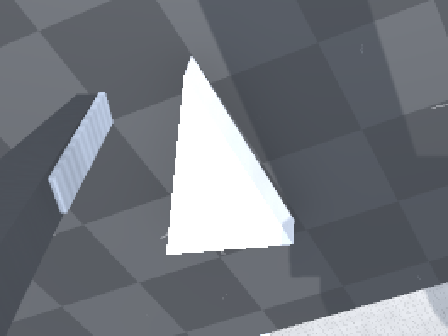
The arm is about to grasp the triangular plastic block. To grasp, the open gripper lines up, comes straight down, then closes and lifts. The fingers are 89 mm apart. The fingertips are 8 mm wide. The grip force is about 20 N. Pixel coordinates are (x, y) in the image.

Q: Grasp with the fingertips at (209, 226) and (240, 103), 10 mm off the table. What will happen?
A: A finger hits the triangular plastic block on the way in.
